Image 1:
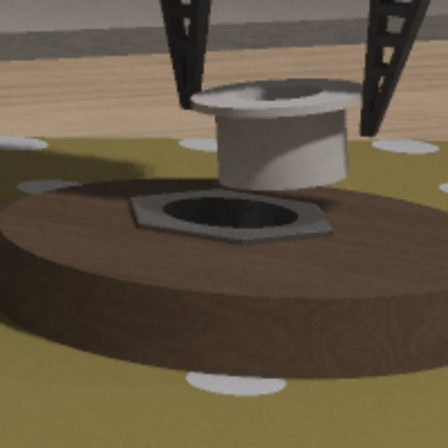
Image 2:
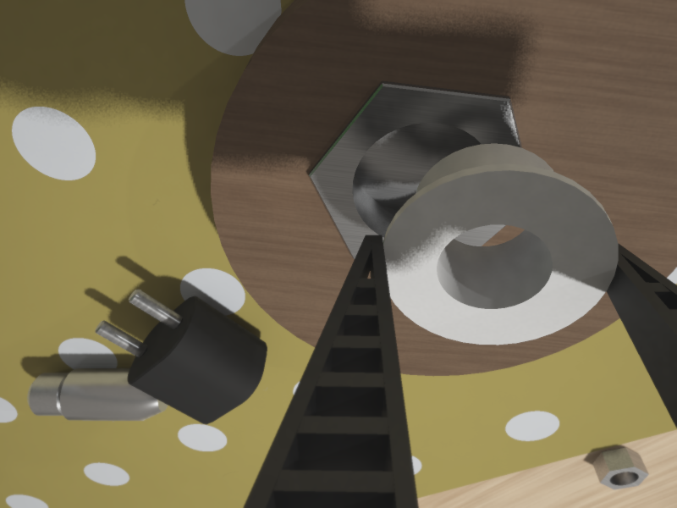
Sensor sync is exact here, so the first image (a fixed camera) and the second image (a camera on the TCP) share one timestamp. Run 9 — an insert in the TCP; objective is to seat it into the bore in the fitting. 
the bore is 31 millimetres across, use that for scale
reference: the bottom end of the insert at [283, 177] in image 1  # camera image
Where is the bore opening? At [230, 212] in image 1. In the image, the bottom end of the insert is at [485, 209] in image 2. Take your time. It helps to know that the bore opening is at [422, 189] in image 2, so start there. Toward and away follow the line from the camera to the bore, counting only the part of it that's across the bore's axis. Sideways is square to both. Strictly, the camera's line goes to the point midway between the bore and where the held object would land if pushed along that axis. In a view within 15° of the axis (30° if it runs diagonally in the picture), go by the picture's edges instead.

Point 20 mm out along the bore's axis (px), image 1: [235, 124]
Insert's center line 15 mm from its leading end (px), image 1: [280, 110]
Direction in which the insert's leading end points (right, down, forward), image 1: [0.06, 0.94, 0.33]
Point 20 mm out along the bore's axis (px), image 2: [433, 244]
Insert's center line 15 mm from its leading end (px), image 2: [491, 255]
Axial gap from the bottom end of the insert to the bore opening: 9 mm
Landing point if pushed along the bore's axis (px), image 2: [477, 185]
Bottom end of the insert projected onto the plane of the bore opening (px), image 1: [280, 217]

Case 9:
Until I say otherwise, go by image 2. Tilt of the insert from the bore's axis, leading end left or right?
Right

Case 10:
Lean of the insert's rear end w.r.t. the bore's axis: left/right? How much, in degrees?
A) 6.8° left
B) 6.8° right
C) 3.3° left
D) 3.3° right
A

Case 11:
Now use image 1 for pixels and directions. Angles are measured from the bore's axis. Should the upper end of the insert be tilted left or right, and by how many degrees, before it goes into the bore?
Right, 6.9 degrees

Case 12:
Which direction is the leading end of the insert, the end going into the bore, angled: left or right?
right

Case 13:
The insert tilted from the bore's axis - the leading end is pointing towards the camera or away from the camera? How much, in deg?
Towards, 0.7°

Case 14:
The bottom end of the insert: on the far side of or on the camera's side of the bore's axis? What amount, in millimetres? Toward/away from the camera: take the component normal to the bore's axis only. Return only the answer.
Camera's side, 2 mm

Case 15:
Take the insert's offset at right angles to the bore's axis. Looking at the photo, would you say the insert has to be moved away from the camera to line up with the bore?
Yes

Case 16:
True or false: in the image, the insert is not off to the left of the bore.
True

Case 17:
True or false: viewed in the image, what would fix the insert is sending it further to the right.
False
